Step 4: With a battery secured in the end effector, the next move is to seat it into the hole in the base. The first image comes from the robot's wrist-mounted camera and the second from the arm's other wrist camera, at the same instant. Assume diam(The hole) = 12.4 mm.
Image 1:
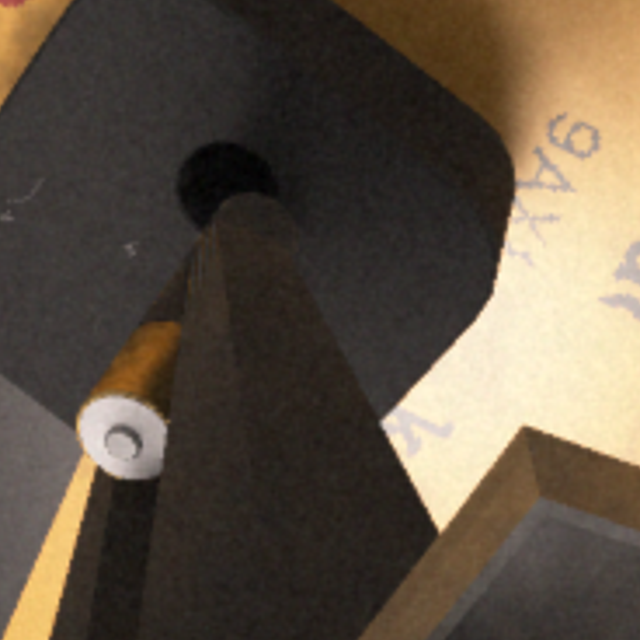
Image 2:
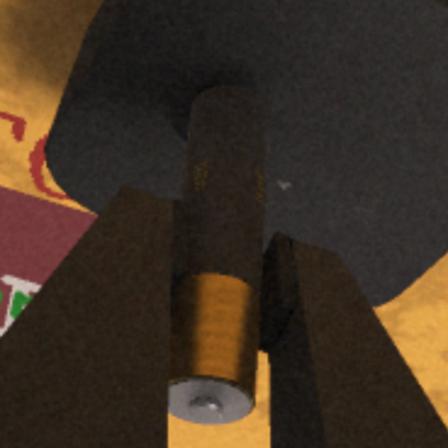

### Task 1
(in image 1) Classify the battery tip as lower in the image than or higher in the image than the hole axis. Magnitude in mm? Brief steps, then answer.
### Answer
Tip at x=257, y=231, hole at x=226, y=191
Gap along the axis ≈ 3.1 mm
Pushed straight in, it lands at x=262, y=221
Its miss has a component of 26.0 px down in the image
Scale that way ≈ 7.72 px/mm
Offset = 26.0 / 7.72 = 3.4 mm
Final answer: lower, 3.4 mm

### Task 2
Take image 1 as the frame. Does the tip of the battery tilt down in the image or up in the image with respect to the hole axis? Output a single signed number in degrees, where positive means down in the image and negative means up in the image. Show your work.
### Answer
Tip at x=257, y=231
30 mm back along its center line: x=173, y=363
If it were straight, that would be at x=187, y=348
The difference has a component of 16.7 px down in the image
At about 8.67 px/mm, that's 16.7 / 8.67 = 1.9 mm
Its rear end leans asin(1.9 / 30) = 4° that way, so its tip points up in the image
Final answer: -4

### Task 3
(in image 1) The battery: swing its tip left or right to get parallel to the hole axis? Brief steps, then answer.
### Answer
Tip at x=257, y=231
30 mm back along its center line: x=173, y=363
If it were straight, that would be at x=187, y=348
The difference has a component of 14.8 px left
At about 9.51 px/mm, that's 14.8 / 9.51 = 1.6 mm
Its rear end leans asin(1.6 / 30) = 3° that way, so its tip points right
Final answer: left
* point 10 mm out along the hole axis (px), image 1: x=204, y=224
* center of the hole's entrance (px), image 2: x=213, y=121
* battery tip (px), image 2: x=230, y=112
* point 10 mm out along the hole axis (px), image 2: x=202, y=172
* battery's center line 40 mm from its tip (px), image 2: x=208, y=371
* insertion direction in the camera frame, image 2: [0.11, -0.65, 0.76]
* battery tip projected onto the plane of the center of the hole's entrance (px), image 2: x=233, y=96
